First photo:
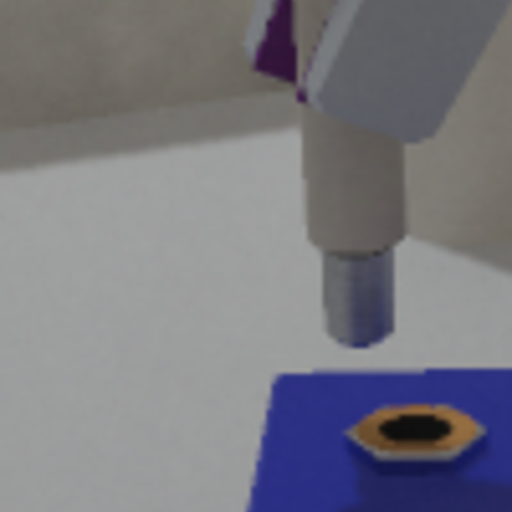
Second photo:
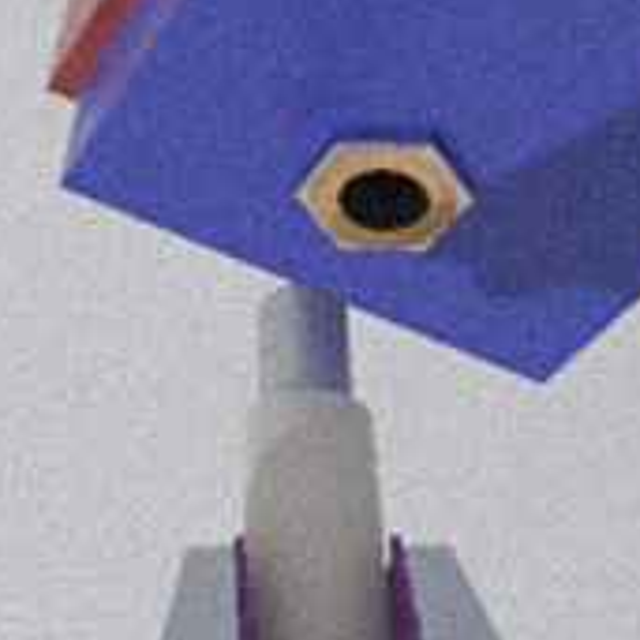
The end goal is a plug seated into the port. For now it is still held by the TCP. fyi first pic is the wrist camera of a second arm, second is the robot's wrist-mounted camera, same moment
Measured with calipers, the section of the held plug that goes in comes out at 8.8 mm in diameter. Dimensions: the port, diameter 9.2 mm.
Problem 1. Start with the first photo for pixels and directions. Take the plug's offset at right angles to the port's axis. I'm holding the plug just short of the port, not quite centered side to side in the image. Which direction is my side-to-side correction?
Rightward.
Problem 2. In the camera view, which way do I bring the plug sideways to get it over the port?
To the right
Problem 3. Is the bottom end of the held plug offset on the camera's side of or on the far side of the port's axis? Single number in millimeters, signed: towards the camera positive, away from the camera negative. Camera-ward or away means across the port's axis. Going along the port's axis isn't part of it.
-5.1
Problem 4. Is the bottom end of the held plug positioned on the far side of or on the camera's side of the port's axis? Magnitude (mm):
5.1 mm to the far side
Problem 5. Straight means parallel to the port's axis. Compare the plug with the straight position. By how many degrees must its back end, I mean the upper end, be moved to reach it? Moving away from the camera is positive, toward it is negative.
+7°
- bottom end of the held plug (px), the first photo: (360, 336)
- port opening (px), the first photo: (415, 428)
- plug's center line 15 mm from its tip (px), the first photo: (356, 225)
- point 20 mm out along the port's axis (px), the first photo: (412, 276)
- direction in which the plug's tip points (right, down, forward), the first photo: [0.08, 0.87, 0.49]
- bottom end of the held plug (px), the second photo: (301, 301)
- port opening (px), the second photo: (383, 200)
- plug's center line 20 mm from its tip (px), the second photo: (310, 484)
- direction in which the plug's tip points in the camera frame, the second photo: [-0.01, -0.73, 0.69]
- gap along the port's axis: 10.7 mm
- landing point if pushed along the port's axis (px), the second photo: (307, 220)
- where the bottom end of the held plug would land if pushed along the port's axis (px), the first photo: (363, 414)
